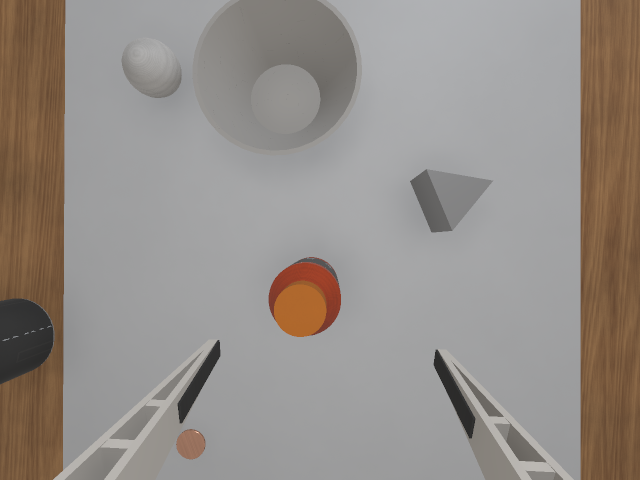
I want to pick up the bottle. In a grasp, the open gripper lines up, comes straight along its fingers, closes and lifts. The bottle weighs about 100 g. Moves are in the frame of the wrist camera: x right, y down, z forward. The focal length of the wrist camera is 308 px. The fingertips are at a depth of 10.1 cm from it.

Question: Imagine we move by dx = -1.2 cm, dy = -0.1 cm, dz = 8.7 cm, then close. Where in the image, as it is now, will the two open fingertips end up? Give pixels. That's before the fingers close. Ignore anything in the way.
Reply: (246, 296) and (360, 300)

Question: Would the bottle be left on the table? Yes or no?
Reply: No
